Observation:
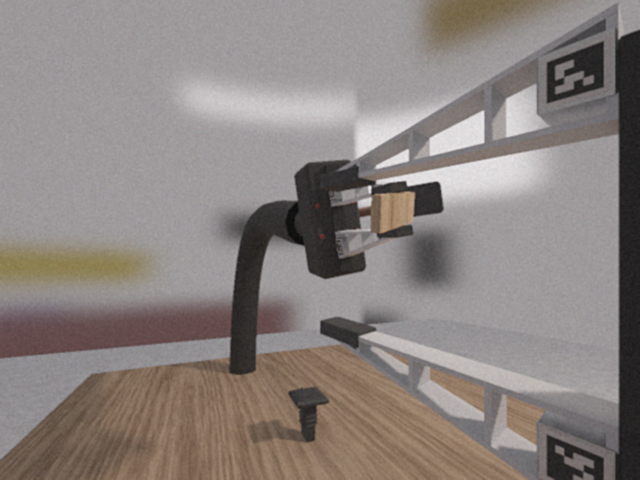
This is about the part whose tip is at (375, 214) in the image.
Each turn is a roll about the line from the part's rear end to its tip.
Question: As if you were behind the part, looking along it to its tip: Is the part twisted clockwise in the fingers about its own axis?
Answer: no

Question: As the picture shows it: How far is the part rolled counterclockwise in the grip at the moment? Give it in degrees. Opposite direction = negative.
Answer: -11

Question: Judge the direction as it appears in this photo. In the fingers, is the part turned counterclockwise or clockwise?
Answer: clockwise
